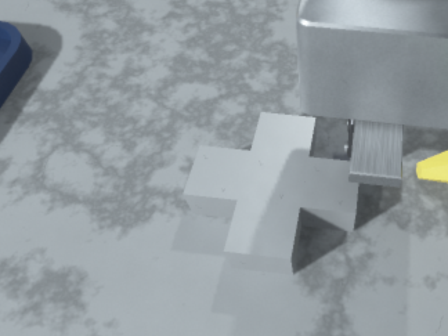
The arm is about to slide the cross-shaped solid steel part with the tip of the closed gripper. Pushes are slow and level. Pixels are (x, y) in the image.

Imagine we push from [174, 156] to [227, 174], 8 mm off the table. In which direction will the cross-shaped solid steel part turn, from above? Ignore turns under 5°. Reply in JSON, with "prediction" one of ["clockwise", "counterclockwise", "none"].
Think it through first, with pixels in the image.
In the image, it goes mostly right.
The center of mass is at [275, 188].
The push's line passes through the center of mass.
Pushing right, through the center of mass, slides it with almost no turn.
Answer: {"prediction": "none"}
